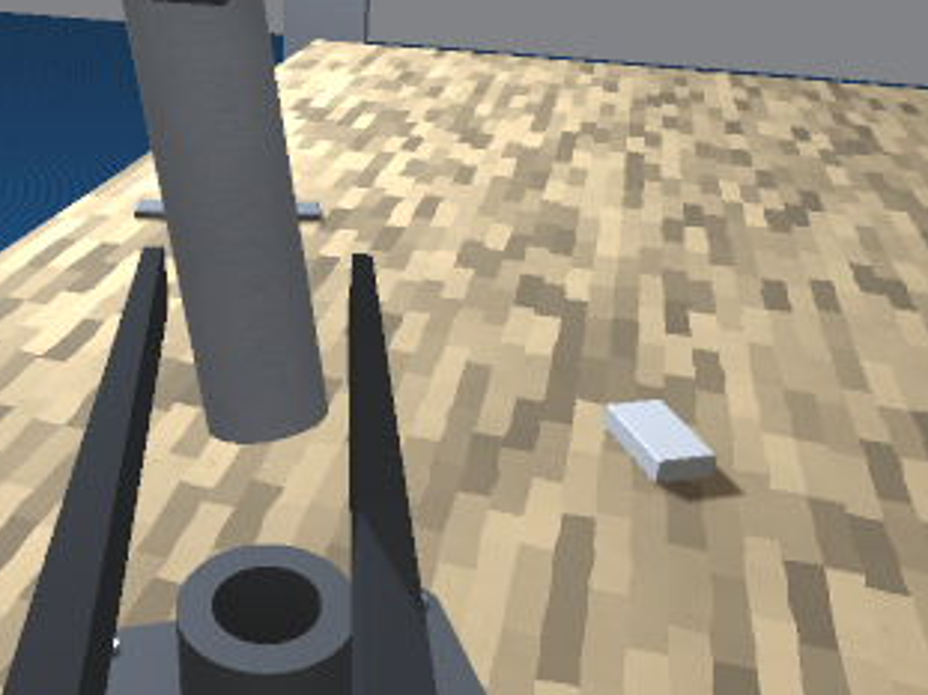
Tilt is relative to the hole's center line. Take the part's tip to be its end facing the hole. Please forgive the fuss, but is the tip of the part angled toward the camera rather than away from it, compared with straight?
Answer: Yes

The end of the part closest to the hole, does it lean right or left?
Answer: It leans right.
